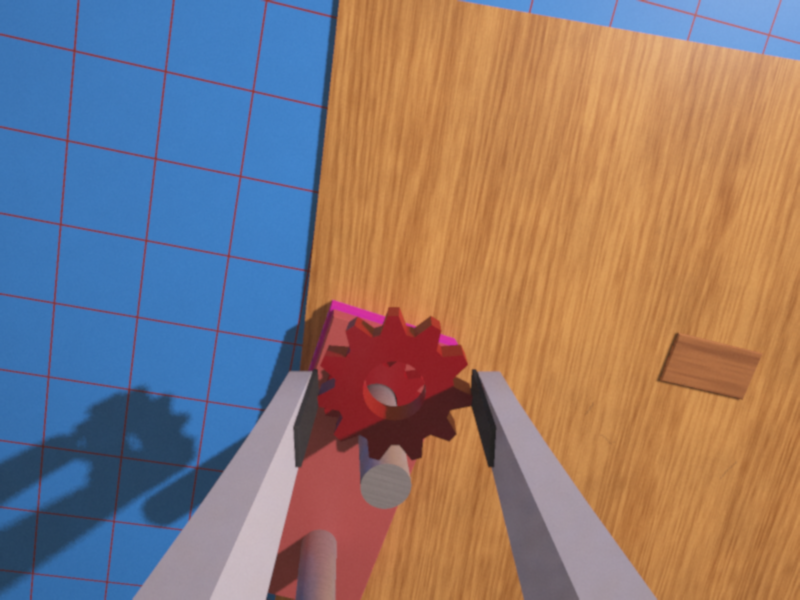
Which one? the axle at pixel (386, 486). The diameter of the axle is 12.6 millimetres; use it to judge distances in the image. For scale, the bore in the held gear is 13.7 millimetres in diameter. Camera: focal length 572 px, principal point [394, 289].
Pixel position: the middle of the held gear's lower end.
[395, 378]
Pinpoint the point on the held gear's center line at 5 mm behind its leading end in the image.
[394, 387]
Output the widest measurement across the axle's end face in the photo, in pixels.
51 px
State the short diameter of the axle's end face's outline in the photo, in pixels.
45 px
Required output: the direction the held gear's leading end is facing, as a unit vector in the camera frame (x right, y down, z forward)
[0.03, -0.23, 0.97]
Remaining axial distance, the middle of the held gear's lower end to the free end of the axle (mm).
3.0 mm
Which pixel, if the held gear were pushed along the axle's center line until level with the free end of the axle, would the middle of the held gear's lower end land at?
[394, 373]
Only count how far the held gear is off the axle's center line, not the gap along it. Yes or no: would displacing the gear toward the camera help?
No
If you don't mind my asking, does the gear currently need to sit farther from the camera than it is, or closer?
farther
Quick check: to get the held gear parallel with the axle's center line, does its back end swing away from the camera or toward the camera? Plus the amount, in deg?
away, 2°
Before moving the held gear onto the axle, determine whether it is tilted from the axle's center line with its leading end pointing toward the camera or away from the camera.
away
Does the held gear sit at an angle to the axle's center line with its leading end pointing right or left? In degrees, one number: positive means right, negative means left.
6
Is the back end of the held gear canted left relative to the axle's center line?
yes
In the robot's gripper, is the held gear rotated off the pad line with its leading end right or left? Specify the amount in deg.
right, 2°
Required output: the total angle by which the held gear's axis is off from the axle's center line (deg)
7°
